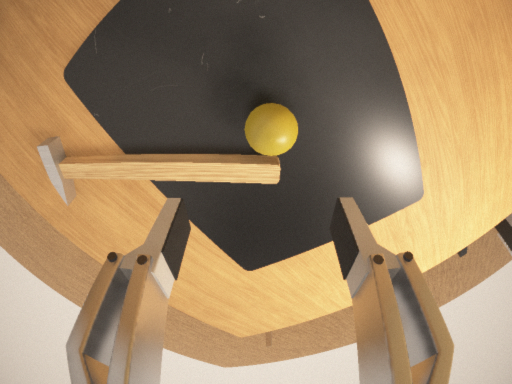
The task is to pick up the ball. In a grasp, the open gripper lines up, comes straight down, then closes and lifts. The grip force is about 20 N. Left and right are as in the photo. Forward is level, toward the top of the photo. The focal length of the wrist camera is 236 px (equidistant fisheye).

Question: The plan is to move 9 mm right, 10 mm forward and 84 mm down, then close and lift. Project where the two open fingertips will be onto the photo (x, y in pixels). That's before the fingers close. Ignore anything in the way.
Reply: (221, 134) and (318, 134)

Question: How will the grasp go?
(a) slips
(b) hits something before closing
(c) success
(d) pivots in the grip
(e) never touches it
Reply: c
